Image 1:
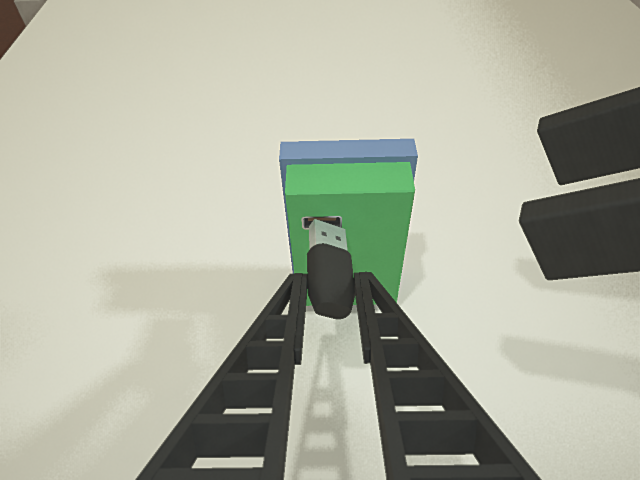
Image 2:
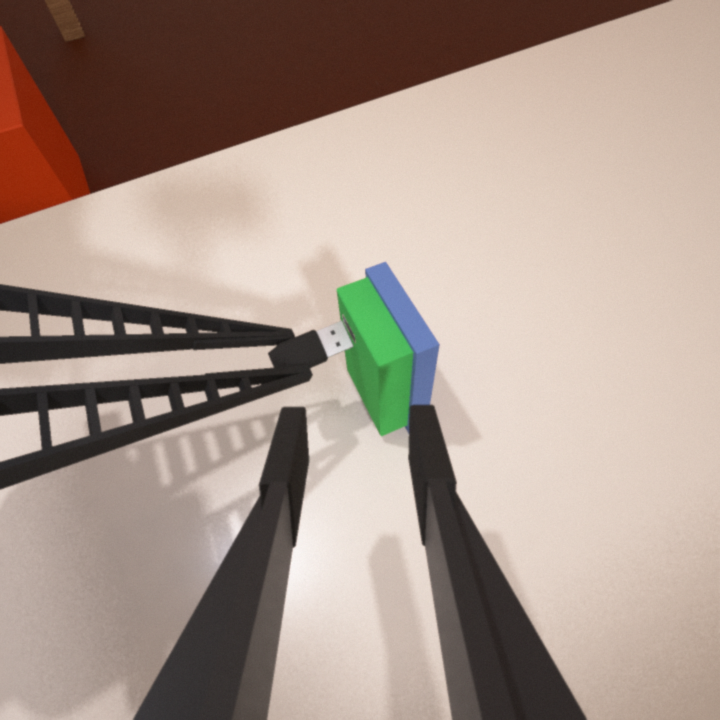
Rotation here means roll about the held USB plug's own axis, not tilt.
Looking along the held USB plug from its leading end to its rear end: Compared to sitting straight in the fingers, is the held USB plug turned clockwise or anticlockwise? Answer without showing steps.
anticlockwise
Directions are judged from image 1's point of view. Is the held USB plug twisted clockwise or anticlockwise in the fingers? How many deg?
clockwise, 29°
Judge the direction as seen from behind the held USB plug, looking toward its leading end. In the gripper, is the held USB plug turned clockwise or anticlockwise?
clockwise
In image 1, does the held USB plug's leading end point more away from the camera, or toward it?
away
